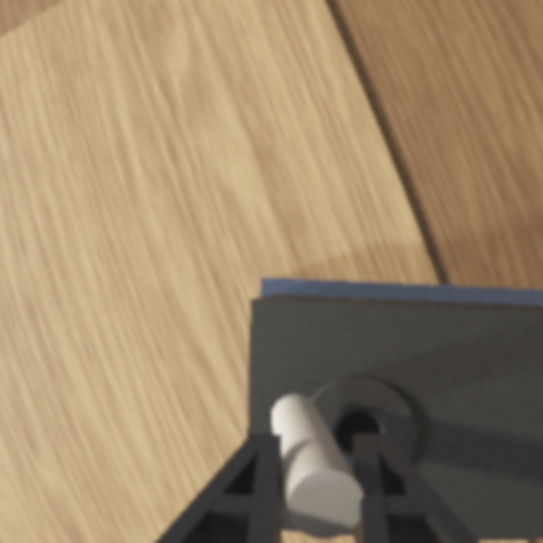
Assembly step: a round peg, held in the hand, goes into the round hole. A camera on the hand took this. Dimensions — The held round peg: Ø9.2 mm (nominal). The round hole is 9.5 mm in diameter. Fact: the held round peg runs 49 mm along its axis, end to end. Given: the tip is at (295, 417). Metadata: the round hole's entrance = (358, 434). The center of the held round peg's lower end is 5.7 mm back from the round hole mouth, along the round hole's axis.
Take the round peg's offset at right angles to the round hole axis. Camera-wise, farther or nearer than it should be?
Nearer

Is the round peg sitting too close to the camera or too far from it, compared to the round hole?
Too close

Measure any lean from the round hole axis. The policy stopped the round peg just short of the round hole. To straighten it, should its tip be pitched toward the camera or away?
Its tip should be pitched toward the camera.

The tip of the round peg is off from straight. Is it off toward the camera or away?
away

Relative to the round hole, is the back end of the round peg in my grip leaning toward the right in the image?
Yes

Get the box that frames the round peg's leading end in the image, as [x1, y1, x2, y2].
[272, 394, 318, 439]

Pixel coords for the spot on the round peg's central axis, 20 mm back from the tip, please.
(304, 443)

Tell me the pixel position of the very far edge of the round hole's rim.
(351, 454)

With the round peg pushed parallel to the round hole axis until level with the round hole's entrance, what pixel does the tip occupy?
(299, 410)
